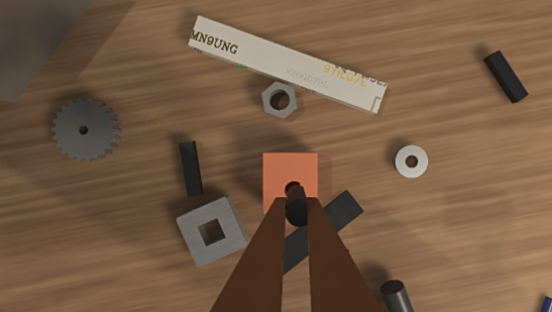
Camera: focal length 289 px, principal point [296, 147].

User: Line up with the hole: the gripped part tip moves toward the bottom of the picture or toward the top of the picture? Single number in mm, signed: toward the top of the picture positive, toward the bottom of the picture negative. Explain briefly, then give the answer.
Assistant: Tip at [297, 195], hole at [294, 190]
Gap along the axis ≈ 40.3 mm
Pushed straight in, it lands at [296, 185]
Its miss has a component of 5.2 px toward the top of the picture
Scale that way ≈ 1.34 px/mm
Offset = 5.2 / 1.34 = 3.9 mm
Answer: -3.9
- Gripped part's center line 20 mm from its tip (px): [298, 202]
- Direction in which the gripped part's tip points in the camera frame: [-0.02, -0.02, 1.00]
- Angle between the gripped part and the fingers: 24°
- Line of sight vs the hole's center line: 10°
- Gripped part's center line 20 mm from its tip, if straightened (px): [298, 202]
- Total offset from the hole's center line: 4.1 mm
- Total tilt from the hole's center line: 0°
